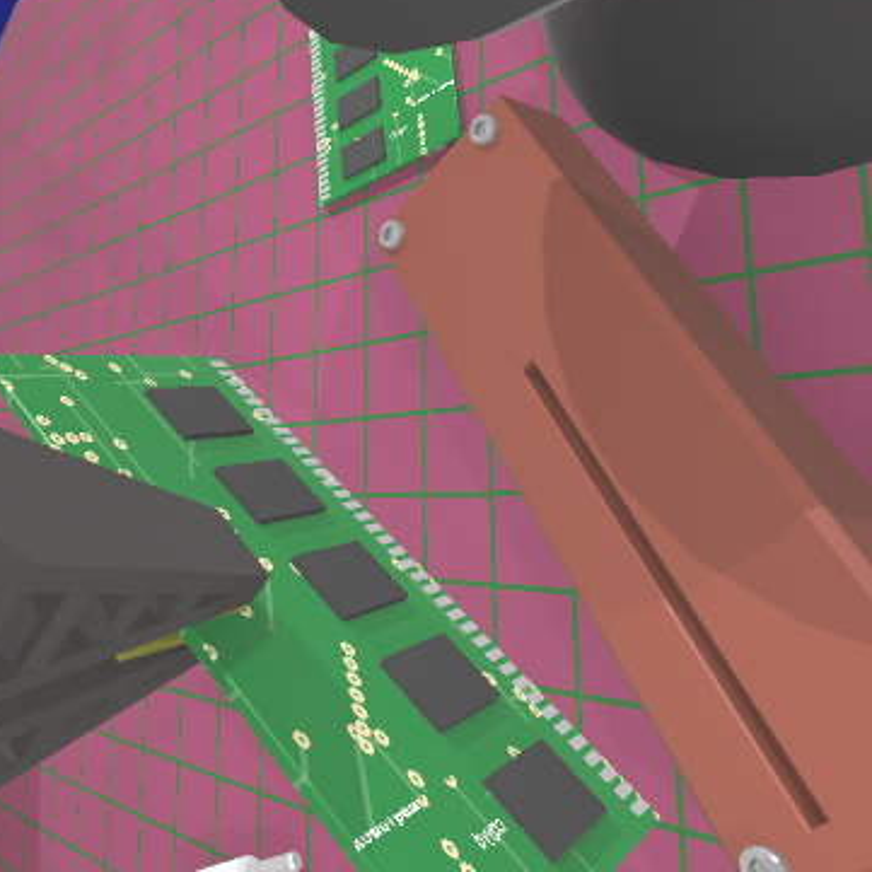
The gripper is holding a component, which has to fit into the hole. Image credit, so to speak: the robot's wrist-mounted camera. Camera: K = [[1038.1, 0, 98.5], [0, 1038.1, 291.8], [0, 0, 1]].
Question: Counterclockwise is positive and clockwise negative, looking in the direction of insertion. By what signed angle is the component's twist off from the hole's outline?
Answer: +11°

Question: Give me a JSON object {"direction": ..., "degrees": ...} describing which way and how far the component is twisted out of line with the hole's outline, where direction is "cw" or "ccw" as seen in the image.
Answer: {"direction": "ccw", "degrees": 11}

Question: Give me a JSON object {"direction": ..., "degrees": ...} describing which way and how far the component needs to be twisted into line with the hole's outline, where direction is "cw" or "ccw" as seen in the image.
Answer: {"direction": "cw", "degrees": 11}

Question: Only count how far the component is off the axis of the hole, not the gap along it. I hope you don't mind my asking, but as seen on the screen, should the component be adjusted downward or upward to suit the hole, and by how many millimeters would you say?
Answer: Upward, 2 mm

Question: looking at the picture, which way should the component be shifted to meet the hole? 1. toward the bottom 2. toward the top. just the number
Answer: 2

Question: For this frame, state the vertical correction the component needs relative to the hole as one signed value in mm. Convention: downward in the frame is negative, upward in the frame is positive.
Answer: +2 mm

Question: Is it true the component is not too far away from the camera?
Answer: Yes

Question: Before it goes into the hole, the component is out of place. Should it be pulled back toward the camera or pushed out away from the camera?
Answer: Pushed out

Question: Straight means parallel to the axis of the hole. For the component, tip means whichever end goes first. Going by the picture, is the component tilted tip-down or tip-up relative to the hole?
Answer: tip-up

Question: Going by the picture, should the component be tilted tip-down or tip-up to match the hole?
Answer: tip-down

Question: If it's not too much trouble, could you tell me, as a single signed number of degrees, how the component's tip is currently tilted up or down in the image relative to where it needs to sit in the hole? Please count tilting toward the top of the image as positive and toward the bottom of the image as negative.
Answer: +9°

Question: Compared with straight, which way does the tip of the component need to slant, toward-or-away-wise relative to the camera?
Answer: Toward the camera
